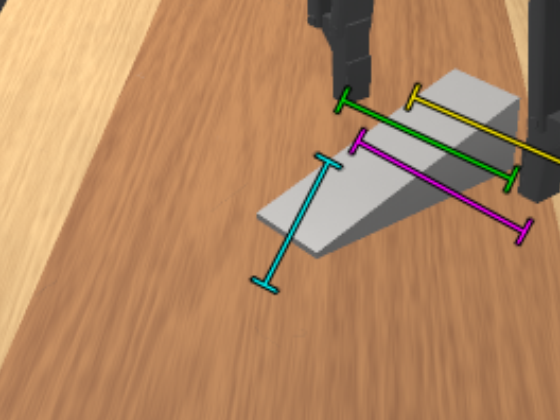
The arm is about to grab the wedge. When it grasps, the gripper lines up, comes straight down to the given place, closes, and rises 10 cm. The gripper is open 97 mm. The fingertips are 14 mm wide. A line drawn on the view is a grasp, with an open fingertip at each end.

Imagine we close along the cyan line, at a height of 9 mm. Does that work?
No.
